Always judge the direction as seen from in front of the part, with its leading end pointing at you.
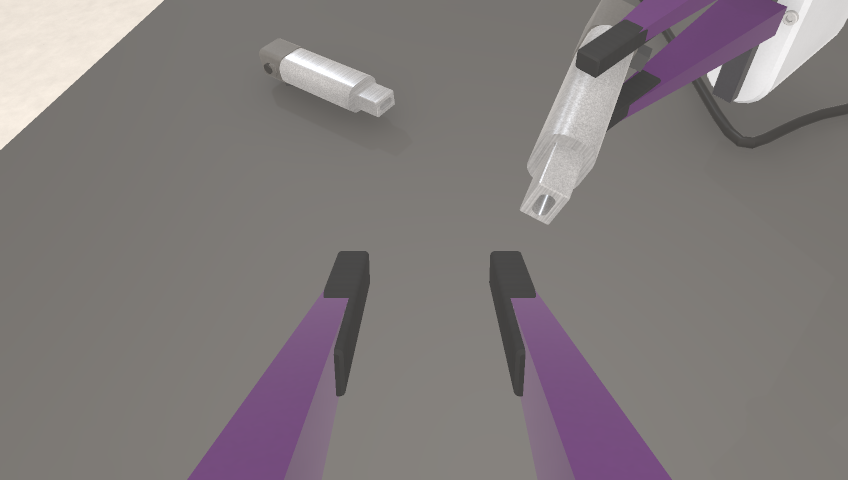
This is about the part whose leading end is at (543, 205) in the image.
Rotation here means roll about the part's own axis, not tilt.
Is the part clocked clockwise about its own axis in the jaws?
yes

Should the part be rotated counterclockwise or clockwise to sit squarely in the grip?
counterclockwise

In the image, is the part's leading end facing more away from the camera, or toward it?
toward
